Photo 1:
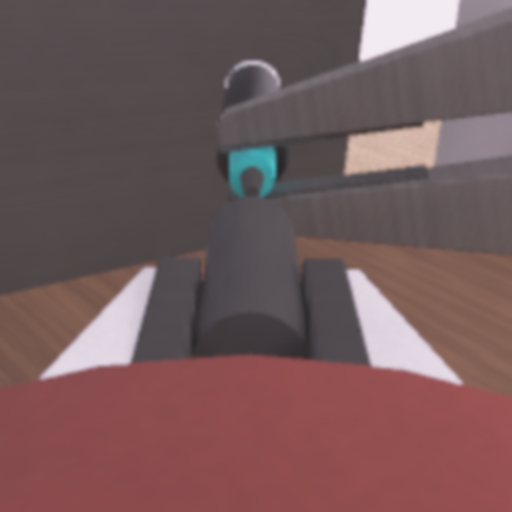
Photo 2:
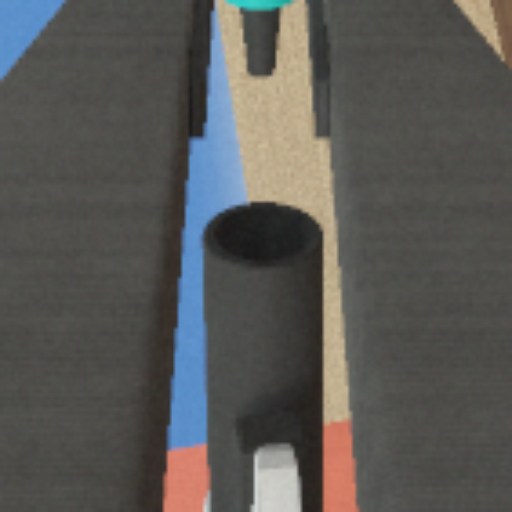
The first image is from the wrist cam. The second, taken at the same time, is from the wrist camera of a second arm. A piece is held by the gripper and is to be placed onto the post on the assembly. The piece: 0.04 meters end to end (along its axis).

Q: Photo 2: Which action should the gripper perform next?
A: It's lined up and straight, so slide it straight on.

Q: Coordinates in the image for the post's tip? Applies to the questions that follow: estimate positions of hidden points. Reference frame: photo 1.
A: [251, 194]

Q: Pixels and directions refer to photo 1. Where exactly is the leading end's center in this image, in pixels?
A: [251, 236]

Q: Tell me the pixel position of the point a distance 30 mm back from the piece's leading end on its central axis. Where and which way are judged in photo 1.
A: [250, 326]

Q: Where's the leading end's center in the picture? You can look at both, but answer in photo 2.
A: [262, 233]

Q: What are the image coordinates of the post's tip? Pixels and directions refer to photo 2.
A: [261, 71]

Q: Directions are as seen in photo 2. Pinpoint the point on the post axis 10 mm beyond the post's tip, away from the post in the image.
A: [262, 151]

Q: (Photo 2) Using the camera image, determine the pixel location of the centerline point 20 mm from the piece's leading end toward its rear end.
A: [264, 378]

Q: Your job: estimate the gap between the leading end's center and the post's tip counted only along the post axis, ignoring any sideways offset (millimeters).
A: 20.6 mm

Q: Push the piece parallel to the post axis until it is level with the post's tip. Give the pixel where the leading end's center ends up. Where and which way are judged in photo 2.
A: [261, 71]

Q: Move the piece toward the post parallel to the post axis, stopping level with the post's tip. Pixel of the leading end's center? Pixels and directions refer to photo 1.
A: [251, 194]
